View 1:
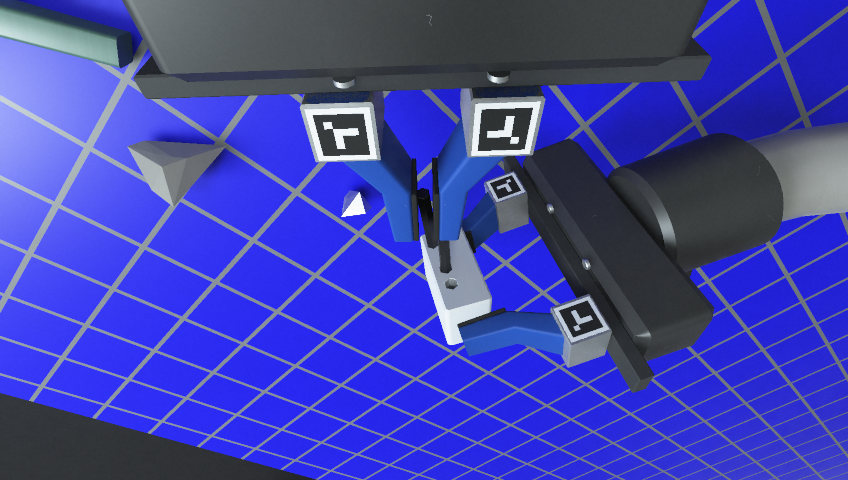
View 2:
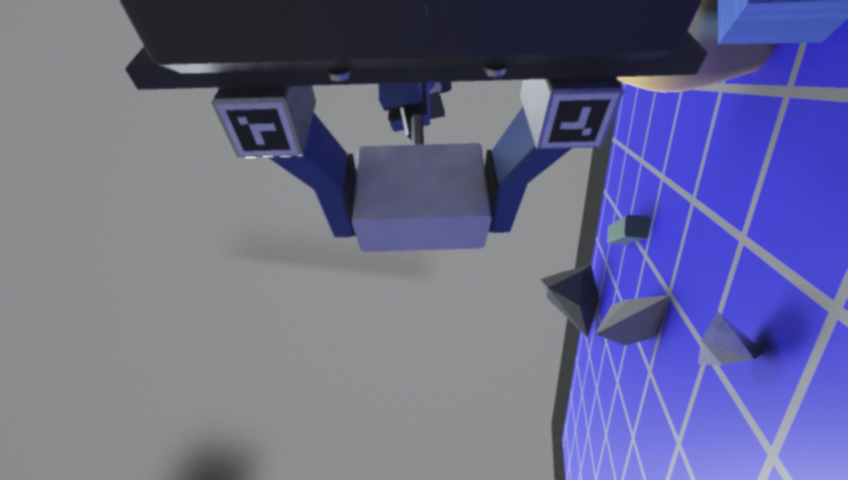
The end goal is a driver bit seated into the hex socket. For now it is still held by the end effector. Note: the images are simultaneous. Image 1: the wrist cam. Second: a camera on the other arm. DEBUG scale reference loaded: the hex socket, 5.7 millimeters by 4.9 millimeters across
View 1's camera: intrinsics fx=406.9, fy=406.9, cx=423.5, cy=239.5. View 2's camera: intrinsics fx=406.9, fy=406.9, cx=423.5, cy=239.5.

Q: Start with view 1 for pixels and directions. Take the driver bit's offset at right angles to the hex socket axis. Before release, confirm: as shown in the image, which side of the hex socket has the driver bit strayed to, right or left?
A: Left
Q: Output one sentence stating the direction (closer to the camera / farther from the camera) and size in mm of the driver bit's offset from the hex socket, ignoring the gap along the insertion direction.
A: The driver bit is 4.9 mm farther from the camera.
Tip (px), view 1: (432, 243)
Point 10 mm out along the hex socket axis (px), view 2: (396, 150)
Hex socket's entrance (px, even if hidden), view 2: (396, 170)
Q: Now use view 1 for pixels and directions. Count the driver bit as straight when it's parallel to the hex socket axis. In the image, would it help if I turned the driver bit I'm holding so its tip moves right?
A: No
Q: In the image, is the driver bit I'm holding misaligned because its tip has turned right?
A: Yes
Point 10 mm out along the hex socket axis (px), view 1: (450, 270)
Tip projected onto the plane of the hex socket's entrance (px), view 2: (412, 177)
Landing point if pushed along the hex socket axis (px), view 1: (436, 275)
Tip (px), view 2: (412, 136)
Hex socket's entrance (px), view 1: (451, 283)
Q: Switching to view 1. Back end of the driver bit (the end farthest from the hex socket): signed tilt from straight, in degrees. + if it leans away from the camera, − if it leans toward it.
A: -9°
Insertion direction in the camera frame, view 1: [0.09, 0.63, 0.77]
